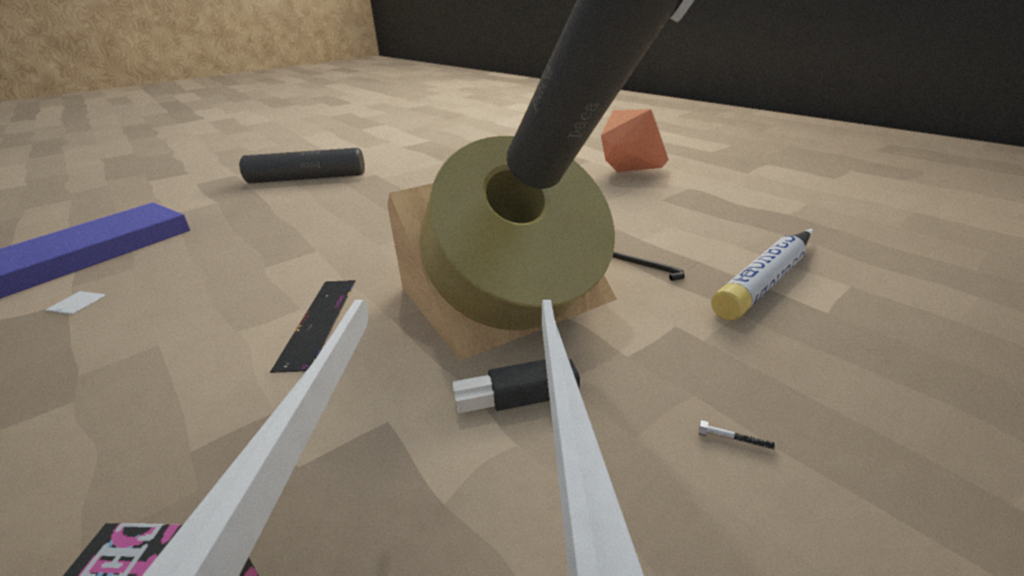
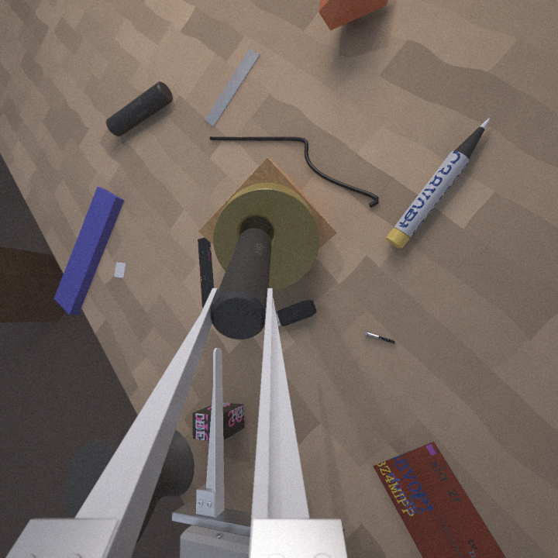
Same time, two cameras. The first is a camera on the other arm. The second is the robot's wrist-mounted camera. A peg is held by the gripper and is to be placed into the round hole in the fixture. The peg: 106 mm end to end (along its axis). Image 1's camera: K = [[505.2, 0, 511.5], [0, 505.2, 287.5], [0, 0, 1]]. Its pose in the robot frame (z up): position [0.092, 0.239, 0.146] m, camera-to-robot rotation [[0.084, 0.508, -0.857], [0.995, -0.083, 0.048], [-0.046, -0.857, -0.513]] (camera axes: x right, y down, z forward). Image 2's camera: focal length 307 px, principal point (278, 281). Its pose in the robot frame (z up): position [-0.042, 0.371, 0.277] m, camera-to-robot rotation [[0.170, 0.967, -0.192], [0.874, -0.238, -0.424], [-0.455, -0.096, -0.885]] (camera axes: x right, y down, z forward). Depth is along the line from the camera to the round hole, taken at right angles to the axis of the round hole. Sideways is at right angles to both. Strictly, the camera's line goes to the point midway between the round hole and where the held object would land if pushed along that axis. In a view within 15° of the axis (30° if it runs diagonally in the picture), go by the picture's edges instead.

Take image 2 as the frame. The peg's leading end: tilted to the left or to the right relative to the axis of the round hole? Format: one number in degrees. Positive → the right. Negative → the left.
0
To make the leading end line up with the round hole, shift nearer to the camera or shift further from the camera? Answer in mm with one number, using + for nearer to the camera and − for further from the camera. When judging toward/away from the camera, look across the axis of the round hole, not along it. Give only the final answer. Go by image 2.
0.7
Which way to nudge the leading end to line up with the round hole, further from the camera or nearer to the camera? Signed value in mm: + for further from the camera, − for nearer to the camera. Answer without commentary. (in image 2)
-0.7
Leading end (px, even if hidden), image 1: (533, 165)
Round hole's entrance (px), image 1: (517, 193)
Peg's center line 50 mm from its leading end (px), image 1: (583, 77)
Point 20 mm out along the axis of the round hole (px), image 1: (531, 168)
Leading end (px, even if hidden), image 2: (254, 243)
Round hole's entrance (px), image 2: (256, 234)
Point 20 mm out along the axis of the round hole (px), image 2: (254, 241)
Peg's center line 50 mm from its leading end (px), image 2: (249, 269)
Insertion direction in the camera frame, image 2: [0.00, -0.43, 0.90]
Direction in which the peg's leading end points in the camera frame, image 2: [0.00, -0.43, 0.90]
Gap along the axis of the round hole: 23.3 mm
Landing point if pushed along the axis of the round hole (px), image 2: (256, 234)
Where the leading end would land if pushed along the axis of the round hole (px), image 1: (517, 195)
